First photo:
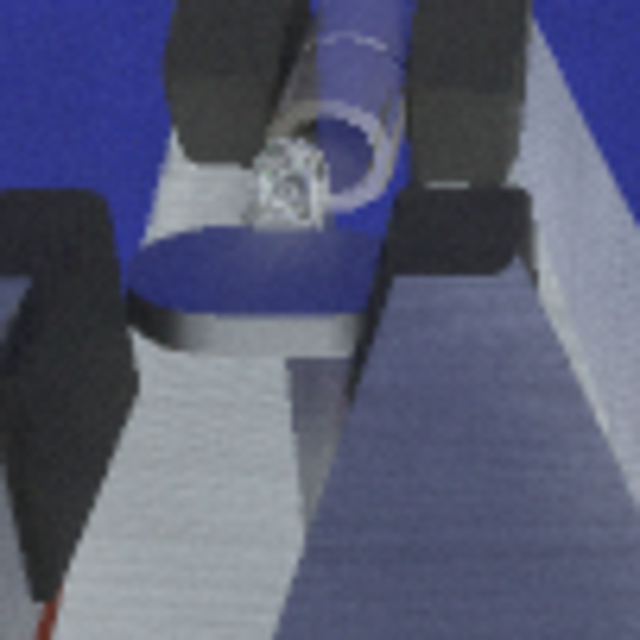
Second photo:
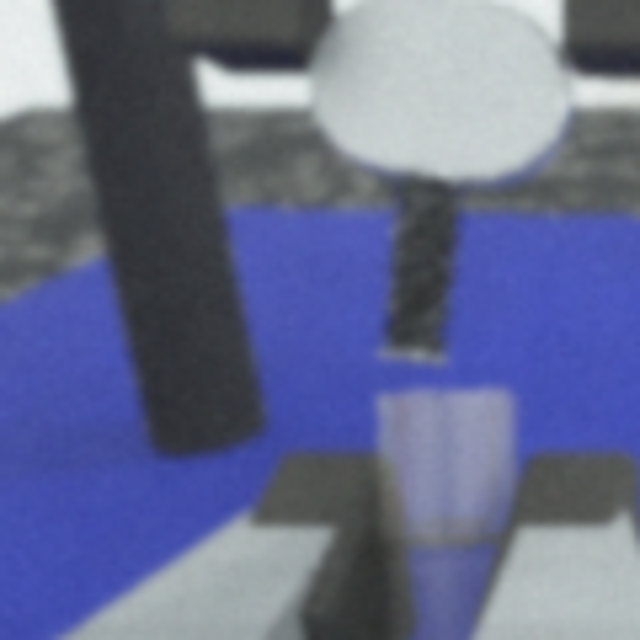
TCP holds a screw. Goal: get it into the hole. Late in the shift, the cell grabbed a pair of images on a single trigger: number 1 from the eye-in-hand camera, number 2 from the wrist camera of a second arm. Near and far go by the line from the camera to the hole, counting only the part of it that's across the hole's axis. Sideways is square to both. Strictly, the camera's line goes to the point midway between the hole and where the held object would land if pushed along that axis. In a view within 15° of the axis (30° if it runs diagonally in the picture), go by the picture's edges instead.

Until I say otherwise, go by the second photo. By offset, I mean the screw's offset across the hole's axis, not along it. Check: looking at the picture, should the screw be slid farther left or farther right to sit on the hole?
Farther right
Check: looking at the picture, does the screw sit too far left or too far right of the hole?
Too far left
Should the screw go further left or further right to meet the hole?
right
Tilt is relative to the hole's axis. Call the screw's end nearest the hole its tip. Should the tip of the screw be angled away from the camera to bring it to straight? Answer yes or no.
yes
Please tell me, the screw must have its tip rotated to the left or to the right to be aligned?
To the right.
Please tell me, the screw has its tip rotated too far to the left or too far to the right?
Too far to the left.
